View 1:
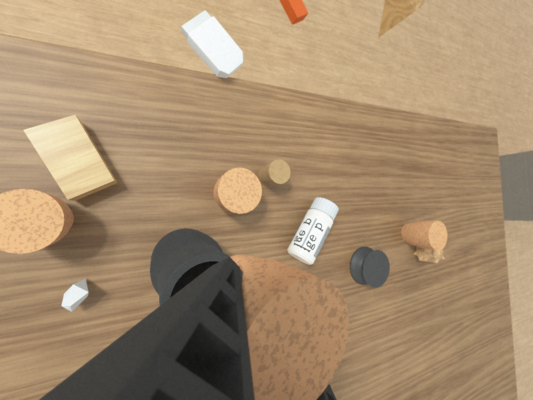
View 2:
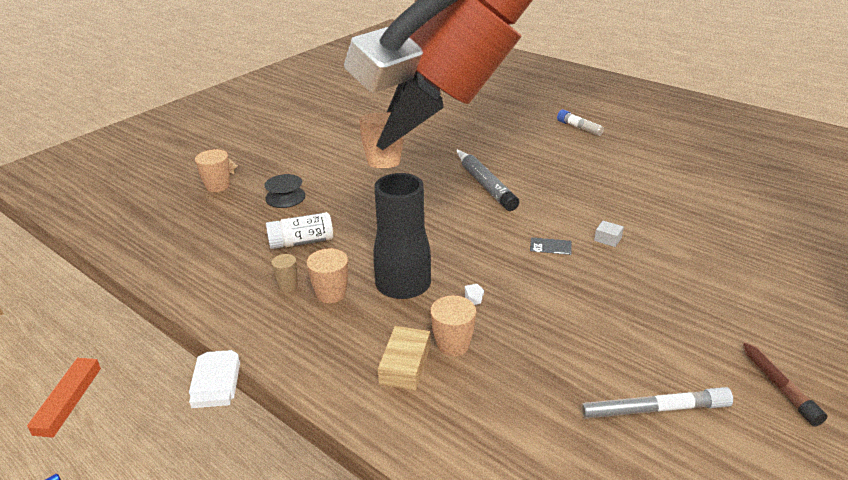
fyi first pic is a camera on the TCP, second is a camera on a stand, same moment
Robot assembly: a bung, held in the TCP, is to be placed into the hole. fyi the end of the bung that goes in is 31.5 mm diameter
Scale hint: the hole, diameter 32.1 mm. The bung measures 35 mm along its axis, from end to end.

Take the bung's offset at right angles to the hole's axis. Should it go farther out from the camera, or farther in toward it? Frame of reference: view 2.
Farther out from the camera, 3.6 mm.
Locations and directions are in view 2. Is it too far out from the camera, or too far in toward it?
Too far in toward the camera, 3.6 mm.
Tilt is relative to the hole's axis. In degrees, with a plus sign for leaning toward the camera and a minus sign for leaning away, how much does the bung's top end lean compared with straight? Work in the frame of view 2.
-10.8°
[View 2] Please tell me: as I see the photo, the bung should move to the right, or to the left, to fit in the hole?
To the right
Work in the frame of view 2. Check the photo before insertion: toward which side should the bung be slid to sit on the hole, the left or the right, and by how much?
The right, 10.7 mm
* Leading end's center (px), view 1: [236, 288]
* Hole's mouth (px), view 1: [209, 299]
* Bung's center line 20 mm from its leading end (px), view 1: [265, 316]
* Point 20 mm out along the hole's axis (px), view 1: [221, 318]
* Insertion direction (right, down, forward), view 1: [-0.42, 0.05, 0.91]
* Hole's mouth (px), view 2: [398, 184]
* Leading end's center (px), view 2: [383, 163]
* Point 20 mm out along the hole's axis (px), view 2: [397, 162]
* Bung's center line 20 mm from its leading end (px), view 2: [382, 137]
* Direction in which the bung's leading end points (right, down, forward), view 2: [0.03, 0.92, 0.40]
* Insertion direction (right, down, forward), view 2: [0.02, 0.83, 0.56]
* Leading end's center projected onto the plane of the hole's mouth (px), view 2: [385, 187]
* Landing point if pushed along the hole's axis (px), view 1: [221, 274]
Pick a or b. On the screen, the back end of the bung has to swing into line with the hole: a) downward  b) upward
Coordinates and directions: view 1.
b
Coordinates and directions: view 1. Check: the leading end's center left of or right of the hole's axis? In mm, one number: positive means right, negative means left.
4.9
